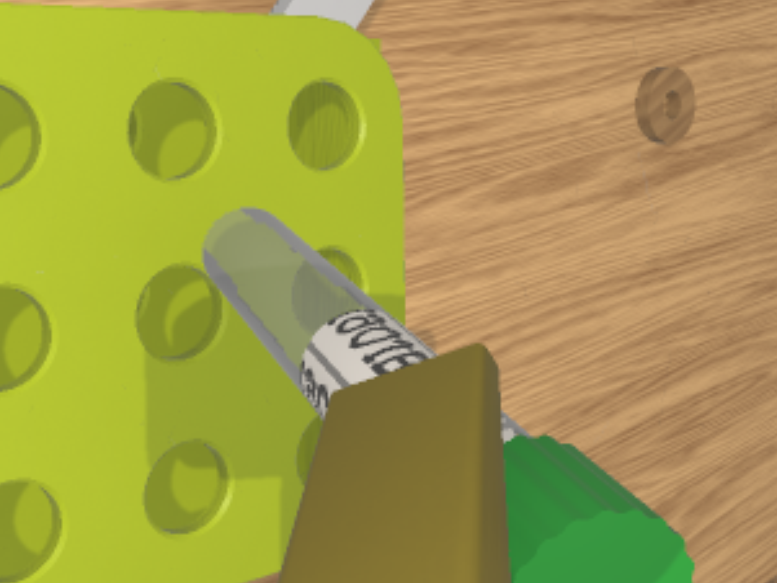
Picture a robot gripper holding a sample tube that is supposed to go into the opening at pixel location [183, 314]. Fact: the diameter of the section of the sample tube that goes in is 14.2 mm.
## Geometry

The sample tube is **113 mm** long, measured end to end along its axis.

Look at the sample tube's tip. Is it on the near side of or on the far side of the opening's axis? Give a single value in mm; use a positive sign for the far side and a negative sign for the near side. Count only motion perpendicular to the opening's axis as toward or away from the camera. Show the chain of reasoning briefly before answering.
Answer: Leading end at (245, 249), opening at (183, 314)
Gap along the axis ≈ 11.4 mm
Pushed straight in, it lands at (208, 243)
Its miss has a component of 7.8 px to the far side
Scale that way ≈ 5.29 px/mm
Offset = 7.8 / 5.29 = 1.5 mm
=> 1.5

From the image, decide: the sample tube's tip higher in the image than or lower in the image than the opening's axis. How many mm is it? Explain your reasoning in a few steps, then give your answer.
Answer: Leading end at (245, 249), opening at (183, 314)
Gap along the axis ≈ 11.4 mm
Pushed straight in, it lands at (208, 243)
Its miss has a component of 74.6 px toward the top of the picture
Scale that way ≈ 6.04 px/mm
Offset = 74.6 / 6.04 = 12.4 mm
=> 12.4 mm higher

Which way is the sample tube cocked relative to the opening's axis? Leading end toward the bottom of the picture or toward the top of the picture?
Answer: up

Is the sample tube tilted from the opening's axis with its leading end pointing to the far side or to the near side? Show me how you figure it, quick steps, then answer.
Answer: Leading end at (245, 249)
50 mm back along its center line: (342, 350)
If it were straight, that would be at (455, 286)
The difference has a component of 80.2 px to the near side
At about 6.02 px/mm, that's 80.2 / 6.02 = 13.3 mm
Its back end leans asin(13.3 / 50) = 15° that way, so its leading end points to the far side
=> far side

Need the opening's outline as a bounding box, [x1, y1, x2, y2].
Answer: [139, 266, 224, 361]

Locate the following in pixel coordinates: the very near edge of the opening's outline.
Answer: (141, 305)

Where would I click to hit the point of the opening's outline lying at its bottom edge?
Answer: (172, 360)

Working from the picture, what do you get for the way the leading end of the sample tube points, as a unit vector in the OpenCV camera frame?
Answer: [-0.40, -0.25, 0.88]
